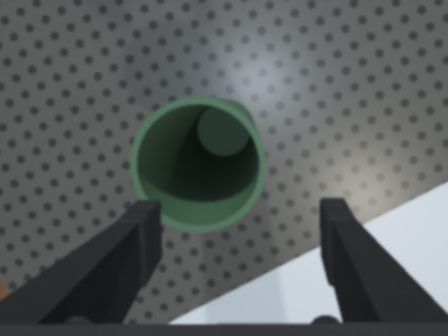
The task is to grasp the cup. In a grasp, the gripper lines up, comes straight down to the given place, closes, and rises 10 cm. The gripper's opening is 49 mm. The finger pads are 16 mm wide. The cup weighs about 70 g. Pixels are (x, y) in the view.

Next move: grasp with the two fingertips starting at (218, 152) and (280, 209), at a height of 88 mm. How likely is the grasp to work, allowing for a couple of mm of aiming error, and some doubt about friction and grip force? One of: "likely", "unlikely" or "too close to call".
likely
